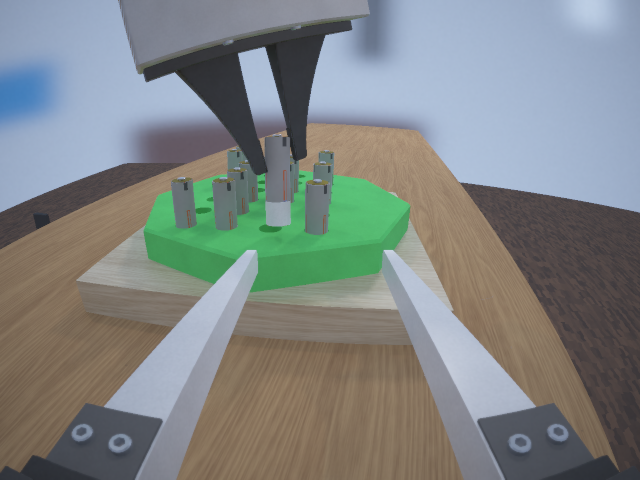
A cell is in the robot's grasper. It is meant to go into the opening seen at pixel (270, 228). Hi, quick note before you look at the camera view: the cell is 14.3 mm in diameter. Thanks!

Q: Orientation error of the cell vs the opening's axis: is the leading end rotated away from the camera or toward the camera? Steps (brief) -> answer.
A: If it were straight, the cell would be seen about 69° from end-on
It's seen about 78° from end-on
Its rear end leans 78 - 69 = 9° away from the camera, so its leading end points toward the camera
Answer: toward
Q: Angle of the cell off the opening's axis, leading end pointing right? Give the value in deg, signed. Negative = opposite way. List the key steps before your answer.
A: Leading end at (278, 224)
50 mm back along its center line: (277, 136)
If it were straight, that would be at (277, 137)
The difference has a component of 0.3 px left
At about 1.83 px/mm, that's 0.3 / 1.83 = 0.2 mm
Its rear end leans asin(0.2 / 50) = 0° that way
Answer: 0
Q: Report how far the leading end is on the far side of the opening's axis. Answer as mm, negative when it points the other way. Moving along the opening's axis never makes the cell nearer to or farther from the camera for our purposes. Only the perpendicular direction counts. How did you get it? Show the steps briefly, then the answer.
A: Leading end at (278, 224), opening at (270, 228)
Gap along the axis ≈ 7.5 mm
Pushed straight in, it lands at (278, 236)
Its miss has a component of 8.2 px toward the camera
Scale that way ≈ 0.63 px/mm
Offset = 8.2 / 0.63 = 13.0 mm
Answer: -13.0
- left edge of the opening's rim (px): (258, 228)
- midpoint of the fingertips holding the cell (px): (281, 165)
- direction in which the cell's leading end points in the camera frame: [0.00, 0.97, 0.26]
